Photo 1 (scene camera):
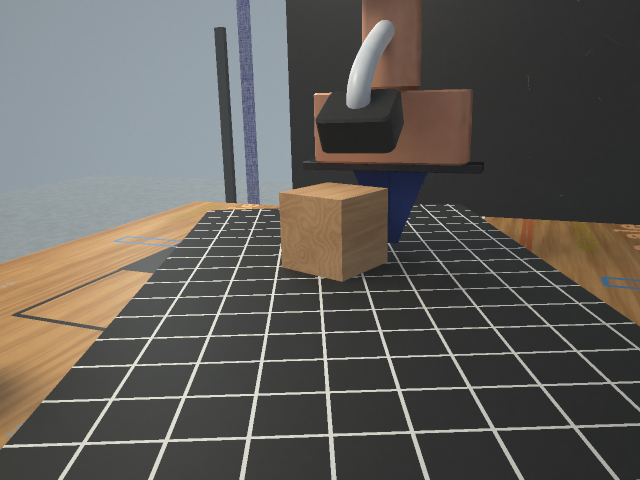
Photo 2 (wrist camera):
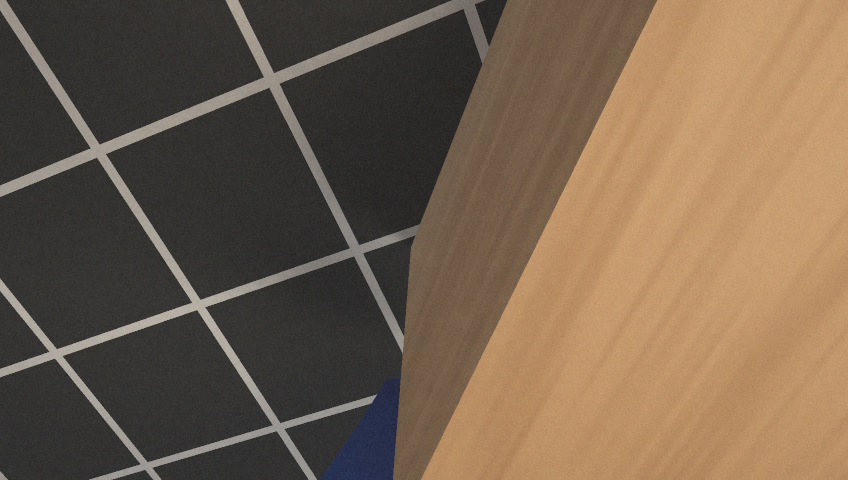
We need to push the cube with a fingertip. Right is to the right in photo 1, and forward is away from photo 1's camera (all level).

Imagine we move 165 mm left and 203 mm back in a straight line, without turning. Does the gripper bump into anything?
Yes
